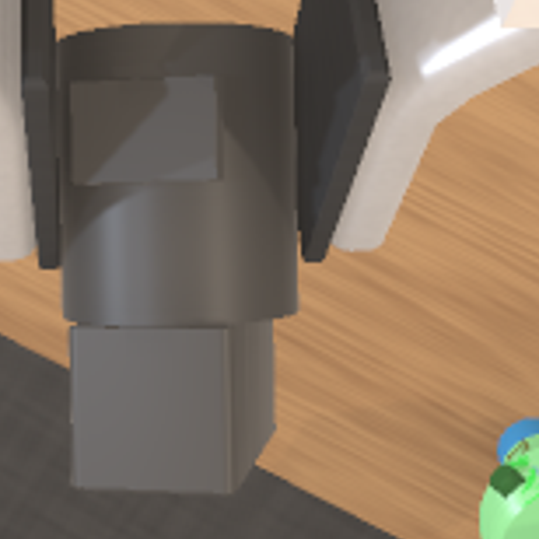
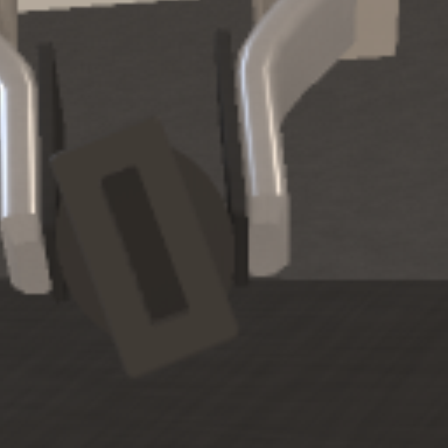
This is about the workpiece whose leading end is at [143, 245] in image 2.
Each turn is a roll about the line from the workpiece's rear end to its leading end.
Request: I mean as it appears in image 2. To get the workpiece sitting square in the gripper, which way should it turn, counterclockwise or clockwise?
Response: Clockwise
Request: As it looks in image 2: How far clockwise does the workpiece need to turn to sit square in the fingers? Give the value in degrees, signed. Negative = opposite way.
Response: 17
